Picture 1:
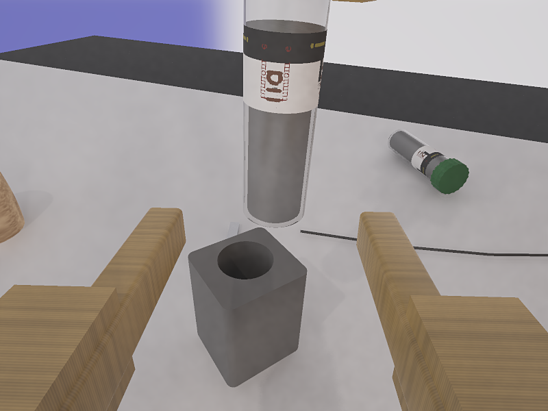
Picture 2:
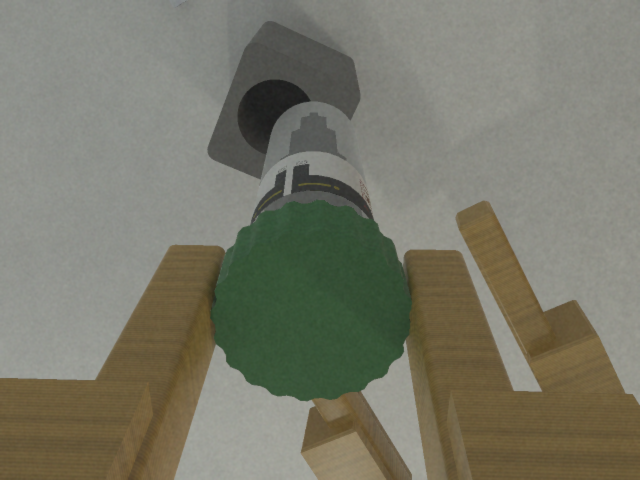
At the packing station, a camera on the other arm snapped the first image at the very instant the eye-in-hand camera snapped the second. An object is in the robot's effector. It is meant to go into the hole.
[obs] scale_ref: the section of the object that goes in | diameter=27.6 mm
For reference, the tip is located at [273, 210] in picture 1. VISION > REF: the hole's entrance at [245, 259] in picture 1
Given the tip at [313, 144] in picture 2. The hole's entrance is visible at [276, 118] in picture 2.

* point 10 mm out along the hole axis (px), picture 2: [274, 126]
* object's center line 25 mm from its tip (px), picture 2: [313, 171]
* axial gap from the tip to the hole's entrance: 35.3 mm
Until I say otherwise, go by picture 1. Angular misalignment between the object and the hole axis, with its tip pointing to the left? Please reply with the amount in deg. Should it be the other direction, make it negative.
1
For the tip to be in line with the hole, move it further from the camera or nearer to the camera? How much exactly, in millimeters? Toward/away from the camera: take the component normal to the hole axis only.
6.8 mm further
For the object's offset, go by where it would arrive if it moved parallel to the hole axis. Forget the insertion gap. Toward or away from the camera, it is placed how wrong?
Too much toward the camera
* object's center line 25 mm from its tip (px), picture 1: [276, 160]
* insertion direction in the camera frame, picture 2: [0.01, -0.44, 0.90]
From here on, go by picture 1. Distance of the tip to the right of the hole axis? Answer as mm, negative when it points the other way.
13.0
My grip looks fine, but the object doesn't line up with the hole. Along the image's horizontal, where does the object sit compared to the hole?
To the right of it.
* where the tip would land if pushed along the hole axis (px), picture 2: [315, 115]
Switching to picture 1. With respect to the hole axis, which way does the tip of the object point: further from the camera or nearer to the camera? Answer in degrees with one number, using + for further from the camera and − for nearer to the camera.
1
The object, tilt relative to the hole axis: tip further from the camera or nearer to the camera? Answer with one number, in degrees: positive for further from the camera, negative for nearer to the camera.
1
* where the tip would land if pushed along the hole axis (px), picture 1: [271, 268]
